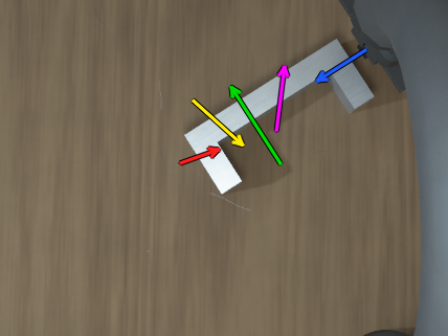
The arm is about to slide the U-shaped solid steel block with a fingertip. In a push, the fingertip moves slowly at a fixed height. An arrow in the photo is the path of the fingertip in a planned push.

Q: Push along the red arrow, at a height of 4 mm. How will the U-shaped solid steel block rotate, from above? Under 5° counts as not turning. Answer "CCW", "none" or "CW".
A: none
